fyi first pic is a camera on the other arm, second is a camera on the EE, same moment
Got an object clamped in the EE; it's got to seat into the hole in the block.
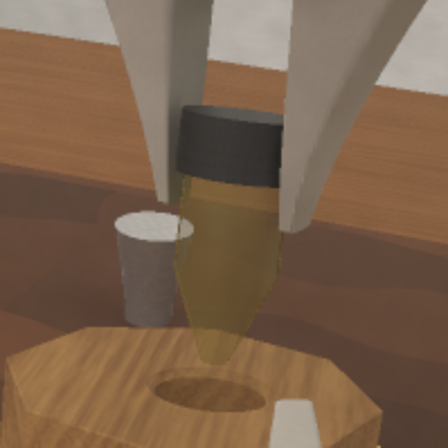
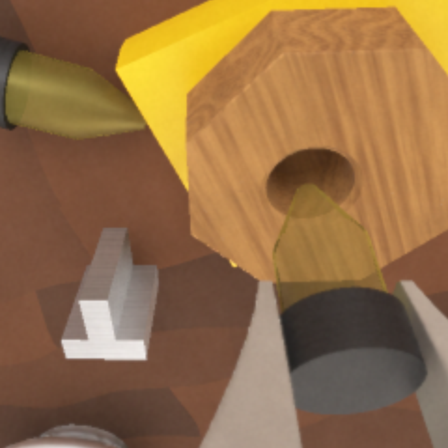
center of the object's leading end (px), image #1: (213, 361)
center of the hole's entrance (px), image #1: (210, 388)
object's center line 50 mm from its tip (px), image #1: (242, 148)
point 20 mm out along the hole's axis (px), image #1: (219, 309)
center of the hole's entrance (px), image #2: (310, 189)
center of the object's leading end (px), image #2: (306, 191)
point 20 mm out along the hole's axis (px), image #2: (323, 235)
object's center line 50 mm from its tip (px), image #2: (344, 351)
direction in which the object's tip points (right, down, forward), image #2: [-0.03, -0.74, 0.67]
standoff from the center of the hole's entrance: 9.5 mm
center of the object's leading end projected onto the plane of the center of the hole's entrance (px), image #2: (301, 171)
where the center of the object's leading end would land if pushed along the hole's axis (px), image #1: (209, 399)

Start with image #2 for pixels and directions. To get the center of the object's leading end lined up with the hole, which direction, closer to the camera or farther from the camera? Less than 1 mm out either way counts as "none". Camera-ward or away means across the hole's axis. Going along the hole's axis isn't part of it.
farther

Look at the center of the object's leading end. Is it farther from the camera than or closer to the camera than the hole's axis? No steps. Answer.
closer

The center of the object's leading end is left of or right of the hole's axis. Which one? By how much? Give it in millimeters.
left, 1.3 mm

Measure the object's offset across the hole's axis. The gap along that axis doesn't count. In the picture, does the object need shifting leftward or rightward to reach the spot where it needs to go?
It needs shifting rightward.

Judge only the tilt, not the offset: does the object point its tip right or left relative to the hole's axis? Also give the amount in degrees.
right, 0.8 deg

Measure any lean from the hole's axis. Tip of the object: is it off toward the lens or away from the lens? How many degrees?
Toward the lens, 3.4°

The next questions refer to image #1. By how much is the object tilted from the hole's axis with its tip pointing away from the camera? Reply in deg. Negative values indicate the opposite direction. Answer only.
-3.3

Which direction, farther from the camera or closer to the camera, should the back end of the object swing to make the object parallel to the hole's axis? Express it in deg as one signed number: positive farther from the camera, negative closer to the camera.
-3.3

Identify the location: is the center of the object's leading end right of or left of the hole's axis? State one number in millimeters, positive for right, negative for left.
0.0
